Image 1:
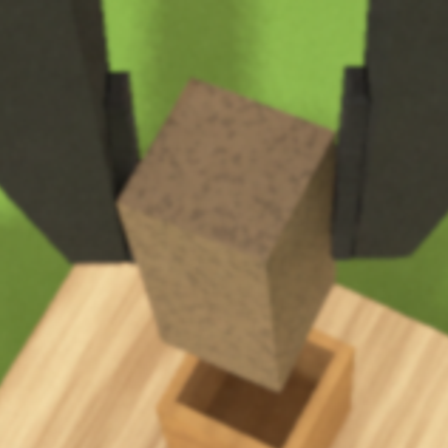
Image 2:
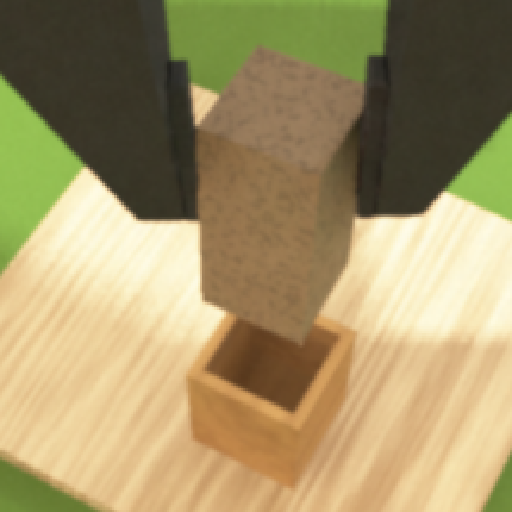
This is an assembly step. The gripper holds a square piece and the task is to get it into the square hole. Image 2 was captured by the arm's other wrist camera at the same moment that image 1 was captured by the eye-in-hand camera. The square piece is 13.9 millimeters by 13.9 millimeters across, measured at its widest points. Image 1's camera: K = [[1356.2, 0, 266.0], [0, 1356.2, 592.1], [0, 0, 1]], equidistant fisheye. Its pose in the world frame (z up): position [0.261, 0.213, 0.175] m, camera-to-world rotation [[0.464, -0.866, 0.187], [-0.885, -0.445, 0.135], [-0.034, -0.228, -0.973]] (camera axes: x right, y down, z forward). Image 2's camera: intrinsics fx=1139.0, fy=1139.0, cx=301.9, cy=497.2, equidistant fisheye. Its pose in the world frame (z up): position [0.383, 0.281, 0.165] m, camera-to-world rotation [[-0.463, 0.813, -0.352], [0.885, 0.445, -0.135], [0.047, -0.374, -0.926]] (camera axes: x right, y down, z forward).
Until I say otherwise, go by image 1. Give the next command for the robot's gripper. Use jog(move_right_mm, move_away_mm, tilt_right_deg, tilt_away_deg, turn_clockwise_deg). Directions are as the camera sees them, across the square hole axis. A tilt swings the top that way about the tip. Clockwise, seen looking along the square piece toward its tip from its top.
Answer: jog(0.0, 0.0, 1, 2, 2)
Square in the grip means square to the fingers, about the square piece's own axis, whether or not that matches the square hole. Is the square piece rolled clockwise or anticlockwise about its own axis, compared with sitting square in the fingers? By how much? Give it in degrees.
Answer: 27 degrees clockwise
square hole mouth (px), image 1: (255, 376)
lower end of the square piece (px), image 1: (248, 311)
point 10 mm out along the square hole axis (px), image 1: (251, 343)
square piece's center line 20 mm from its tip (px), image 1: (236, 228)
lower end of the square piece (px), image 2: (275, 281)
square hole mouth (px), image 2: (272, 352)
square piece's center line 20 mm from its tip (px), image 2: (282, 179)
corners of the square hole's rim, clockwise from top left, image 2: (252, 294), (340, 335), (293, 414), (202, 370)
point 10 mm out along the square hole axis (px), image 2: (274, 315)
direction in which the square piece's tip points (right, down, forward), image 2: [-0.06, 0.41, 0.91]
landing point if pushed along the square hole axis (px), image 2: (272, 352)
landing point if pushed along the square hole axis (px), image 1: (255, 376)
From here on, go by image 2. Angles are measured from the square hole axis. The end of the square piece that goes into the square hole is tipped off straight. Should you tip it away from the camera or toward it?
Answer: away
